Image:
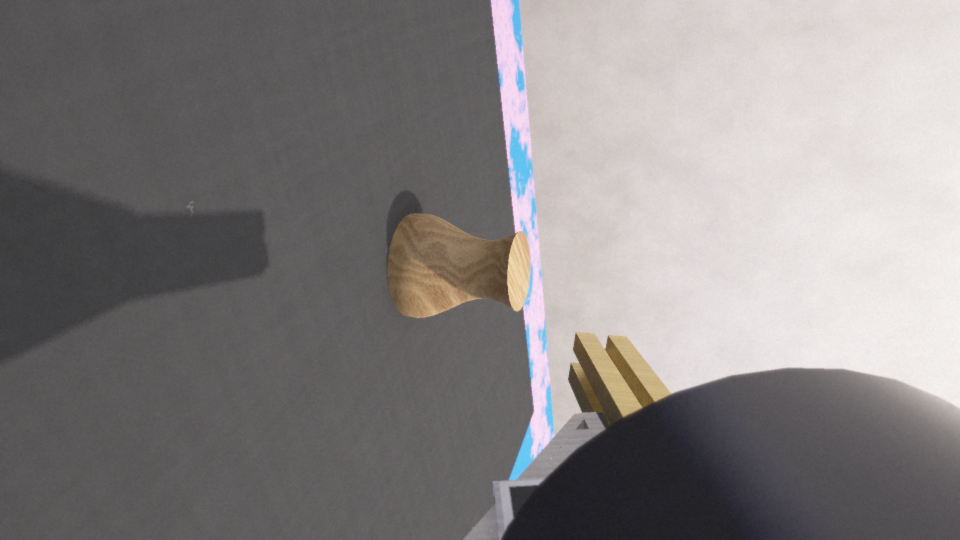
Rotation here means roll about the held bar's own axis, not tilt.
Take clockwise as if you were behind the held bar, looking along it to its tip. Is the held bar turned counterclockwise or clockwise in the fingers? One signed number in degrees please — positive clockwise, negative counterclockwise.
9

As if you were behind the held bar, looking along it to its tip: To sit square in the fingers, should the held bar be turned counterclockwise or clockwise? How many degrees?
counterclockwise, 9 deg
